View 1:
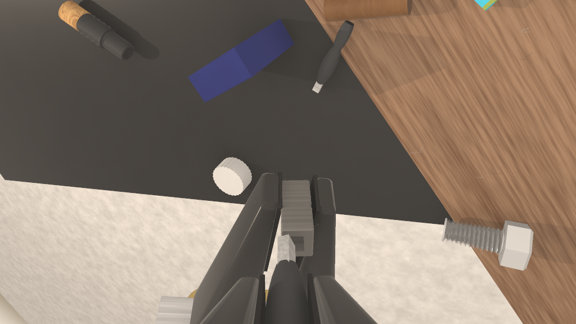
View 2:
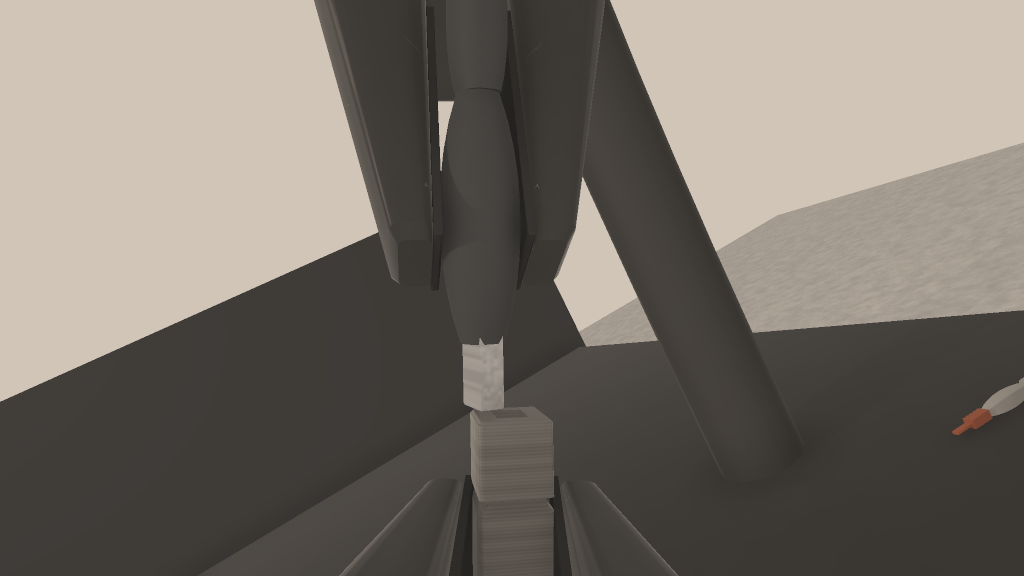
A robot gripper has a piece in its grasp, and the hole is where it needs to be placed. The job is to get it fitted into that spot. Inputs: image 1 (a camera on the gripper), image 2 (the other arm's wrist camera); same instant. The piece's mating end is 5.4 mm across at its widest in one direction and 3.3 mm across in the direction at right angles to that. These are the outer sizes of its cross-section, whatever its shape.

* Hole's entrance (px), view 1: [297, 244]
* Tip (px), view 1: [286, 241]
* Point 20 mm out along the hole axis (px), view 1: [300, 306]
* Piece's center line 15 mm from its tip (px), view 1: [286, 288]
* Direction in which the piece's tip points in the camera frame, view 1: [-0.01, -0.62, 0.78]
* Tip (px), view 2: [483, 406]
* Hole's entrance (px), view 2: [509, 413]
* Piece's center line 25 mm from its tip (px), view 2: [480, 215]
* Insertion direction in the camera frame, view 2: [0.02, 1.00, -0.02]
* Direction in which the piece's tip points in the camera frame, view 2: [0.02, 1.00, 0.03]
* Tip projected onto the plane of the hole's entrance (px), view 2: [483, 412]
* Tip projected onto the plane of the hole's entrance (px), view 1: [286, 239]

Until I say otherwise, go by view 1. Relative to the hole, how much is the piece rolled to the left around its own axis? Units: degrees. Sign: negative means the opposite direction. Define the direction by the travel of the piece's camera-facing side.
20

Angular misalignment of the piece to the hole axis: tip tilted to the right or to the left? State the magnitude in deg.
0 degrees

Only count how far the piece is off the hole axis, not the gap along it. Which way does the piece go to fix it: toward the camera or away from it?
Away from the camera, 2.1 mm.

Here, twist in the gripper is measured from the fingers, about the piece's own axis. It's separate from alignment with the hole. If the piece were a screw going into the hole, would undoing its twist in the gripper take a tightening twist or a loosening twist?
It would take a tightening twist of 20 degrees.

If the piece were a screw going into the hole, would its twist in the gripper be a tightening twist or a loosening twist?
It would be a loosening twist of 20 degrees.

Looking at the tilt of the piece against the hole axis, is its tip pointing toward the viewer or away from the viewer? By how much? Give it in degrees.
3 degrees toward
